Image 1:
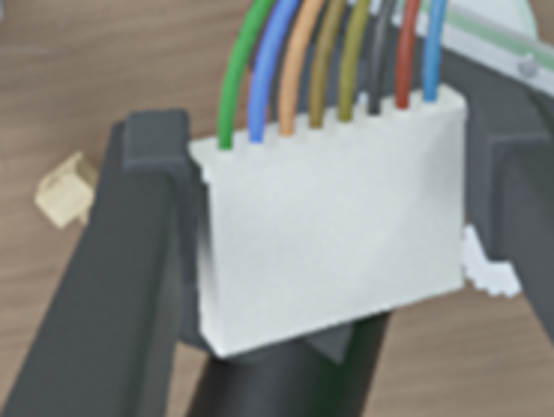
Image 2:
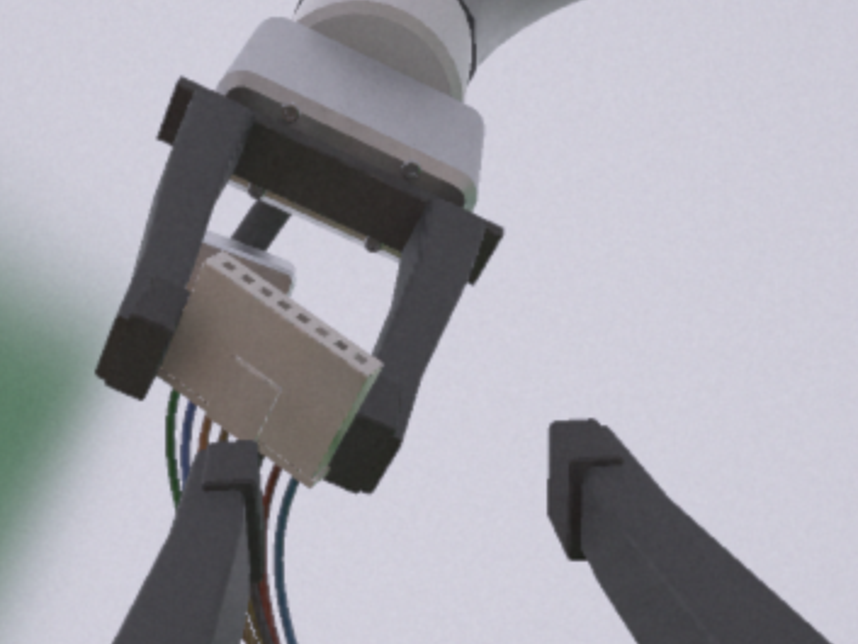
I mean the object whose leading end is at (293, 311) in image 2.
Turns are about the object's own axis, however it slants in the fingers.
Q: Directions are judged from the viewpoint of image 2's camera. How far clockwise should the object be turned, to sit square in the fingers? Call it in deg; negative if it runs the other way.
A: -21
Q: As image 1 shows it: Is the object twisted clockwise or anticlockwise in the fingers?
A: Anticlockwise
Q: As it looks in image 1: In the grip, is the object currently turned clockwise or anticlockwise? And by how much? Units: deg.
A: 21° anticlockwise
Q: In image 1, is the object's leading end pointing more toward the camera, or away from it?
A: Away
